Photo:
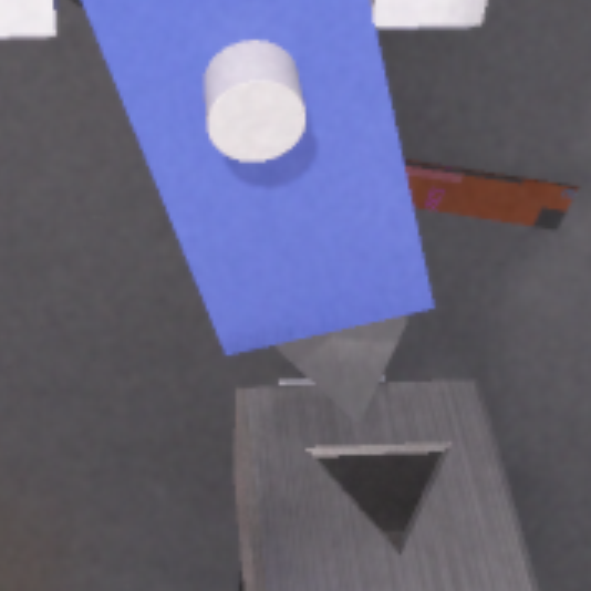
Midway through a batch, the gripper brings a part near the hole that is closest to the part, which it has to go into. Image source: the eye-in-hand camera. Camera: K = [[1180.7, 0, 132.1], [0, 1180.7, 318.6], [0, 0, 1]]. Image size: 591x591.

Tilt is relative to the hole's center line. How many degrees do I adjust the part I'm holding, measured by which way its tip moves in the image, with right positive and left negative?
-15°
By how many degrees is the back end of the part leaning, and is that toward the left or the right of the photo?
15°, toward the left.
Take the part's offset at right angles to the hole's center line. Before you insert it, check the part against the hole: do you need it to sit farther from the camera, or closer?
Closer
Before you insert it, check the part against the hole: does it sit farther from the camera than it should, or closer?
Farther
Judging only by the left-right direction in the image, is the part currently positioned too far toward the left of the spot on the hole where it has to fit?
Yes
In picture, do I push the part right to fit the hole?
Yes
